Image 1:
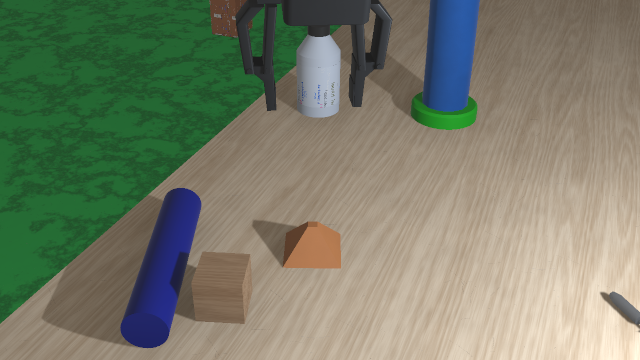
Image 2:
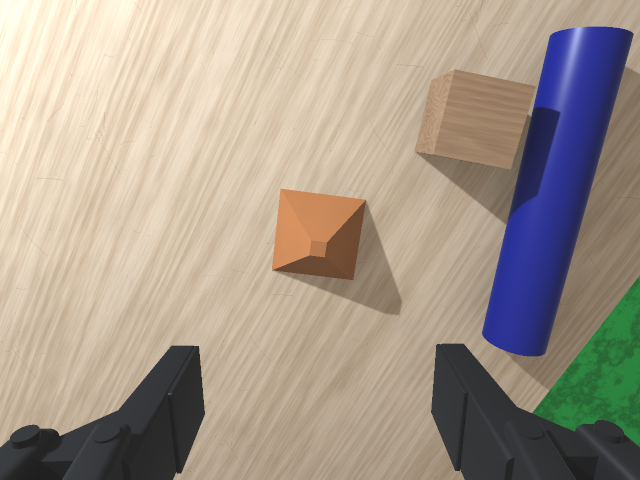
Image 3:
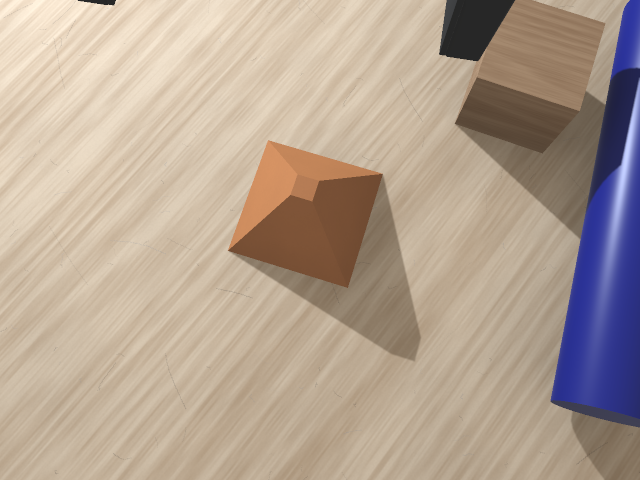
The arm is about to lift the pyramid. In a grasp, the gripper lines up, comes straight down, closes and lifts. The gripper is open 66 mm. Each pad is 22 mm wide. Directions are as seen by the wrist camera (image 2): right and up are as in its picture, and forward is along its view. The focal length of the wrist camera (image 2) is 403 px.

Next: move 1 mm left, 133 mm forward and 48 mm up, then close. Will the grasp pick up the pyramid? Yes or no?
No

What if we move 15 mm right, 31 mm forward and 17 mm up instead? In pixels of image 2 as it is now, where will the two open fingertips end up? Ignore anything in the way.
[268, 302] and [450, 301]

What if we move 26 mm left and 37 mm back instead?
[12, 447] and [352, 444]

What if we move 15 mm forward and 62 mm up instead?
[215, 172] and [420, 172]

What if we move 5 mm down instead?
[202, 398] and [433, 396]
